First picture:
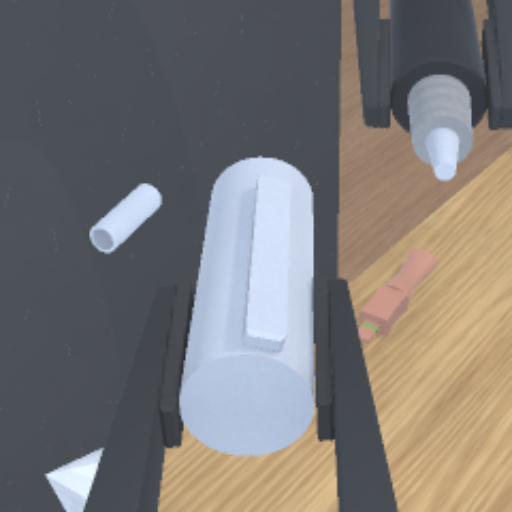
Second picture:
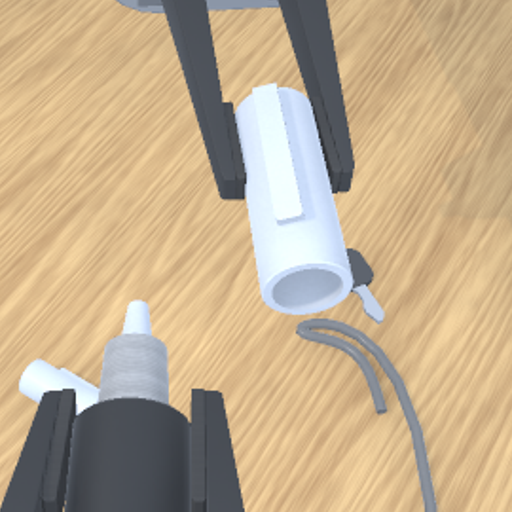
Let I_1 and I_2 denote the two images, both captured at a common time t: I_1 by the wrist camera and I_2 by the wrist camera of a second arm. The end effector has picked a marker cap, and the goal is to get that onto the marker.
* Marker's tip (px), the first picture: [445, 171]
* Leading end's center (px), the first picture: [262, 199]
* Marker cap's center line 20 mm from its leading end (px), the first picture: [256, 278]
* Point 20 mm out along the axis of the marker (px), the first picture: [451, 250]
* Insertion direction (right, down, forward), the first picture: [0.06, -0.46, 0.89]
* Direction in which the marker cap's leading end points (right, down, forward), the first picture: [-0.01, -0.42, 0.91]
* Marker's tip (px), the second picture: [138, 306]
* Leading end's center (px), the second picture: [307, 289]
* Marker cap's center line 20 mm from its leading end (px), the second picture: [290, 203]
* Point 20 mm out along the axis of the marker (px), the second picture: [142, 218]
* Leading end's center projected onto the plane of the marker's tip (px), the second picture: [310, 314]
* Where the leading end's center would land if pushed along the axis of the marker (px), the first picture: [265, 180]
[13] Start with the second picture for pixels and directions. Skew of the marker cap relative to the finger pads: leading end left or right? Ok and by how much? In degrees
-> 1° left
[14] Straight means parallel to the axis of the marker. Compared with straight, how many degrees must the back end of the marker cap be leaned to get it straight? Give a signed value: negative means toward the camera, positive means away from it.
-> +2°
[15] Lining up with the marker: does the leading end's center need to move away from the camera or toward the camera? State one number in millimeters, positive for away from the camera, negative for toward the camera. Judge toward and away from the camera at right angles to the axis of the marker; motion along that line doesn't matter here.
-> -4
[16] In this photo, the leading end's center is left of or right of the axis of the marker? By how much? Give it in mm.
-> 29 mm right
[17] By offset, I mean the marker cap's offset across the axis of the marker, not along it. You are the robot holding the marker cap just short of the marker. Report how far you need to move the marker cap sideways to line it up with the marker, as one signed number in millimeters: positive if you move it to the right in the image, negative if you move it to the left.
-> -29 mm
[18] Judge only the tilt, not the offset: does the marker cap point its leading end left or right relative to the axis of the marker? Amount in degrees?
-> 4° right
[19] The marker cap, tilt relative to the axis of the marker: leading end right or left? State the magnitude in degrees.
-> 4° right
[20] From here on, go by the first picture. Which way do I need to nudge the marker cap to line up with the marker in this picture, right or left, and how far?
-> Right, 29 mm
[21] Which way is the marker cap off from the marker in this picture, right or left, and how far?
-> Left, 29 mm
